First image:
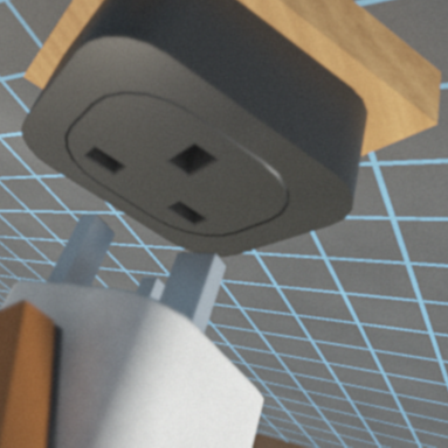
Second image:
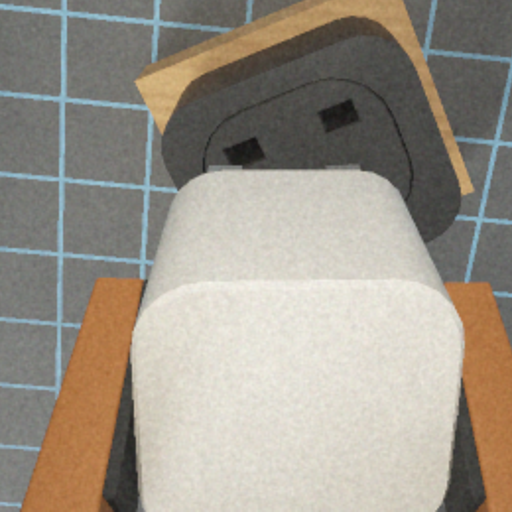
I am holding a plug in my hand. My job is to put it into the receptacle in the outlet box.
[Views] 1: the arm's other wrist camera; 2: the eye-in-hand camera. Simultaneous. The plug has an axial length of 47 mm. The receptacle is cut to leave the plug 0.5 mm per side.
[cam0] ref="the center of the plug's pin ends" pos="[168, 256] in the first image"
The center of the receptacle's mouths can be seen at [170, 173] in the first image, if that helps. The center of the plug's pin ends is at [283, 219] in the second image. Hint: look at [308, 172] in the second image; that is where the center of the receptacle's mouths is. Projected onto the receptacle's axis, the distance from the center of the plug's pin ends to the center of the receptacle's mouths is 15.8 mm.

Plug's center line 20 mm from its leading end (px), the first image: [129, 355]
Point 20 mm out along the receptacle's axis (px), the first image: [136, 259]
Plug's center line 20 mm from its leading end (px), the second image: [288, 282]
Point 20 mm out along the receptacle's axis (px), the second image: [313, 221]
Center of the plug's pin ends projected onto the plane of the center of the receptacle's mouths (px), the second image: [283, 181]
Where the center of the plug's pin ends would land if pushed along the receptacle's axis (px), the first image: [192, 189]

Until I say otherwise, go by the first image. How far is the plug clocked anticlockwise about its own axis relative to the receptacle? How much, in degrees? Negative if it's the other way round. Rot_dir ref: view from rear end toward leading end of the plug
-24

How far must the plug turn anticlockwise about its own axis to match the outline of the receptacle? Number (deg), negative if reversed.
24

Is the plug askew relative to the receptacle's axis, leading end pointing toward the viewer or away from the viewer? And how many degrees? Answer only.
1° away

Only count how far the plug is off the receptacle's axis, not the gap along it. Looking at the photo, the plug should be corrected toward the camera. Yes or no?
Yes

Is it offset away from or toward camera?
Away

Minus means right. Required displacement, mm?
5 mm

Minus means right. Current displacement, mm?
-5 mm

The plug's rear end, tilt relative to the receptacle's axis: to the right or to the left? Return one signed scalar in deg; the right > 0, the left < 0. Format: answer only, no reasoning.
-2

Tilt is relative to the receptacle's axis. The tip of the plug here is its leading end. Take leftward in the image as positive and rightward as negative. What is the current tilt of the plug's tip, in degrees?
-2°

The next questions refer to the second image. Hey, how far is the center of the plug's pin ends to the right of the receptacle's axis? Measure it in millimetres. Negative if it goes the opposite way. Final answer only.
-6
